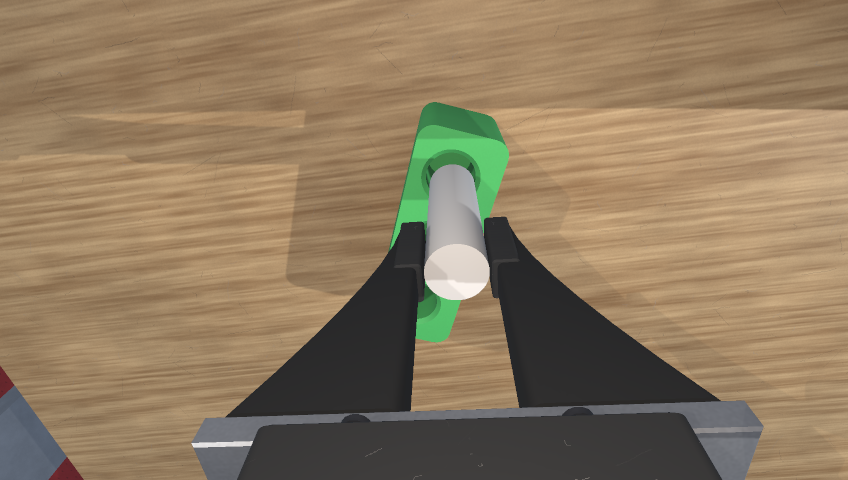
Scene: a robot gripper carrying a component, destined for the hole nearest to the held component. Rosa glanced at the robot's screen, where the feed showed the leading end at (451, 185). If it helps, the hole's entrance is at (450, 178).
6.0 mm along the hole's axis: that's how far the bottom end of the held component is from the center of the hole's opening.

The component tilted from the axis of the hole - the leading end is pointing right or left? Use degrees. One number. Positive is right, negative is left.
0

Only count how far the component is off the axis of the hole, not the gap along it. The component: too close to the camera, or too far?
Too far

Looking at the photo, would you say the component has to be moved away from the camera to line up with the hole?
No
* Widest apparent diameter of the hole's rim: 50 px
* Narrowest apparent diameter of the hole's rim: 47 px
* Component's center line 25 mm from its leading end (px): (453, 208)
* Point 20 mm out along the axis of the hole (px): (451, 195)
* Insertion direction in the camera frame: [0.03, -0.46, 0.89]
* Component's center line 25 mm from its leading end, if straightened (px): (453, 208)
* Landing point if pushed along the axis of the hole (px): (451, 180)
